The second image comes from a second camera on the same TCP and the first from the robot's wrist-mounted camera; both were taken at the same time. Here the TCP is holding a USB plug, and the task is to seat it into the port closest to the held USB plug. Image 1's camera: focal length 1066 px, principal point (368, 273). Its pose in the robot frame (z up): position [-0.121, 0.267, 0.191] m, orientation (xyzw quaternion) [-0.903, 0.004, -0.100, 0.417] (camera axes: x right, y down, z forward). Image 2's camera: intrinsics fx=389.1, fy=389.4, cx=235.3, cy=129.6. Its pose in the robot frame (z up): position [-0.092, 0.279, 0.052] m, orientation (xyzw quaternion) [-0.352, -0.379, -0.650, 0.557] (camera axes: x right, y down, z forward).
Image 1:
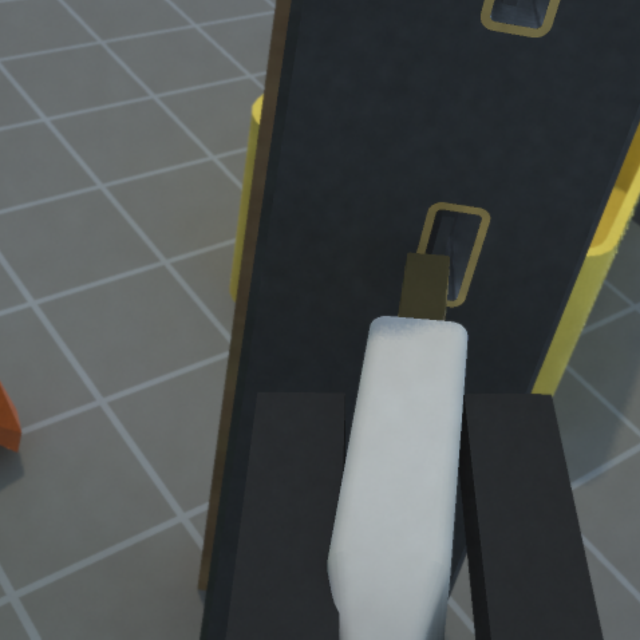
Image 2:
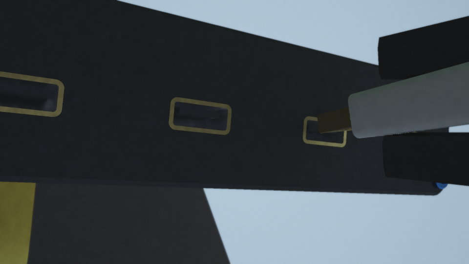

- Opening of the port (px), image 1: (447, 256)
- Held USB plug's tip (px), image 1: (426, 296)
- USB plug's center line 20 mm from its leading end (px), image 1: (409, 434)
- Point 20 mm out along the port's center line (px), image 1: (455, 386)
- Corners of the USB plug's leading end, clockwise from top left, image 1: (407, 250), (450, 254), (444, 339), (404, 335)
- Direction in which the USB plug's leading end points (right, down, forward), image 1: [0.12, -0.63, 0.77]
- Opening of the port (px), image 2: (325, 132)
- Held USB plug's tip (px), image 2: (336, 122)
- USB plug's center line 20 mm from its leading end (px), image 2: (406, 108)
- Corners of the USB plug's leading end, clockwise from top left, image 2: (316, 114), (353, 112), (355, 129), (318, 133)
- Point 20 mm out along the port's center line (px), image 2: (388, 131)
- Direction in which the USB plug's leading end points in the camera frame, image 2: [-0.47, 0.12, 0.88]
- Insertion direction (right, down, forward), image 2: [-0.47, 0.01, 0.88]
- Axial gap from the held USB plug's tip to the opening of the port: 0.55 cm
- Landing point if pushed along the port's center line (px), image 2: (321, 123)
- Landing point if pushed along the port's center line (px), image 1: (425, 264)
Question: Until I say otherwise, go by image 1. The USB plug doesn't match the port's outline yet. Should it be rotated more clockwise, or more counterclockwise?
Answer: It should be rotated more clockwise.
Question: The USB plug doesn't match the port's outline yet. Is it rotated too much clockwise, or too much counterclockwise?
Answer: It's rotated too much counterclockwise.
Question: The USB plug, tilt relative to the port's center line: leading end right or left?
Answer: Right
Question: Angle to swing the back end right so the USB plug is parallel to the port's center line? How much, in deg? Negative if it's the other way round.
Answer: 6
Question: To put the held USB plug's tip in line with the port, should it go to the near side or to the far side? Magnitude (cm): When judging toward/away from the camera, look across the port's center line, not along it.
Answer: 0.09 cm to the near side
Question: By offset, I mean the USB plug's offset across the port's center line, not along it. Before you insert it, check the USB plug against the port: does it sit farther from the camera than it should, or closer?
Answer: Farther
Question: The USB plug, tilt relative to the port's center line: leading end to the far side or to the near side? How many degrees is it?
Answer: 1 degree to the far side
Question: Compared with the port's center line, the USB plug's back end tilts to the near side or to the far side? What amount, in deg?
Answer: 1 degree to the near side
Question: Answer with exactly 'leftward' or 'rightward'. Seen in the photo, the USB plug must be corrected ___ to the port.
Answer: rightward
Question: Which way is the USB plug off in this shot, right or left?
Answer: It's off to the left.
